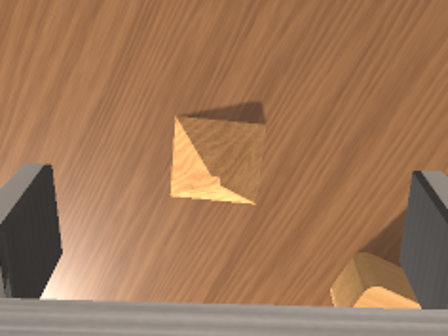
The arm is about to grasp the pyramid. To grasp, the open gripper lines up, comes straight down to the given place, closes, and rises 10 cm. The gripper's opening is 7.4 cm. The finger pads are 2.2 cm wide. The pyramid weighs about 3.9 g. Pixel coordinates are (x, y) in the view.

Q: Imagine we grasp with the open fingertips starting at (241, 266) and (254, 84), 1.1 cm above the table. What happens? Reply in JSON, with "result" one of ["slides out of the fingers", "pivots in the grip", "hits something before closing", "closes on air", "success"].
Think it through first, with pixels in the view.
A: Way in: clear.
The fingers overlap it by 0.5 cm from their tips.
They meet a corner or a slope.
That's too steep for friction to hold.
Answer: {"result": "slides out of the fingers"}
